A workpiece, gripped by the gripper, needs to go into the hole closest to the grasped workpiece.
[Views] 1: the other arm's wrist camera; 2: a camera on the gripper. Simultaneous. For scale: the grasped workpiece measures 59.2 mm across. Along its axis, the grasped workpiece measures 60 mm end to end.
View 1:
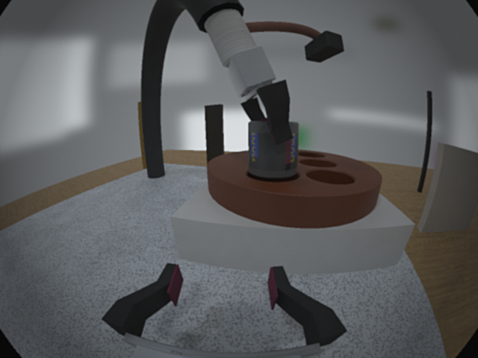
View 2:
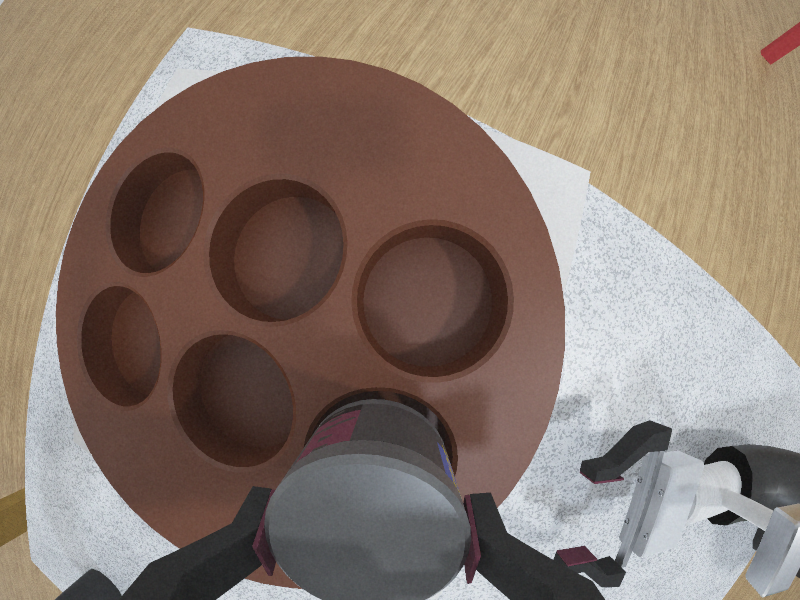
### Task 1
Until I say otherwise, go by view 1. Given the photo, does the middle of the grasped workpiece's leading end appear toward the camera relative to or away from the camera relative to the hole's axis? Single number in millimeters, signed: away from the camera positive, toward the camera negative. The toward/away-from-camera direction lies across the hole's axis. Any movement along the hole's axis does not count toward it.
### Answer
1.0
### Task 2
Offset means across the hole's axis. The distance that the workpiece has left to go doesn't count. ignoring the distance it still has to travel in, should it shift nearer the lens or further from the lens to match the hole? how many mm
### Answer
nearer the lens, 1.0 mm
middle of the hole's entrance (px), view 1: (273, 173)
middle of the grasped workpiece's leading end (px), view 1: (272, 171)
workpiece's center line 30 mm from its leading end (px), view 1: (273, 147)
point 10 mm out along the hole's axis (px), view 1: (273, 165)
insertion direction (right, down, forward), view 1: [0.02, 0.96, 0.28]
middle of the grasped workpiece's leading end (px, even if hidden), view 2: (377, 463)
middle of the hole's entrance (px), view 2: (379, 461)
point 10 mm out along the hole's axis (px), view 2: (378, 471)
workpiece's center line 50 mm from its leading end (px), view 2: (367, 529)
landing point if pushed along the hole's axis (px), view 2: (377, 462)
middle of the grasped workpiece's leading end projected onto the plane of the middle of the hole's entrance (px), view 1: (272, 172)
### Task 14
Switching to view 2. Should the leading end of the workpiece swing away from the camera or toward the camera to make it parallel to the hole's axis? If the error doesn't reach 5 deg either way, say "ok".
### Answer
ok
